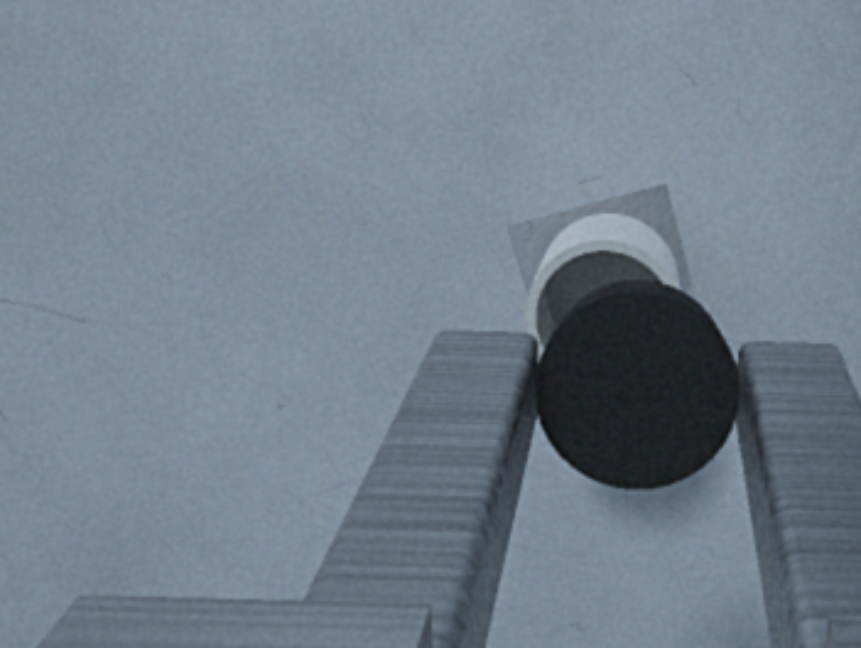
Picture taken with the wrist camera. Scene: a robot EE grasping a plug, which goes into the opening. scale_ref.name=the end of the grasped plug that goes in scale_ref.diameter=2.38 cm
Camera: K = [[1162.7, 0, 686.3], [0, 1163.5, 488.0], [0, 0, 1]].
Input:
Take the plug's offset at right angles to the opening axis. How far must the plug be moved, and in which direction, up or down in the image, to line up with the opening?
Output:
6 mm down

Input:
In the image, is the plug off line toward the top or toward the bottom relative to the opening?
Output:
Toward the top

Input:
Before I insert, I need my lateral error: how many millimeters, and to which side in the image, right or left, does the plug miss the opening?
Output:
6 mm, right
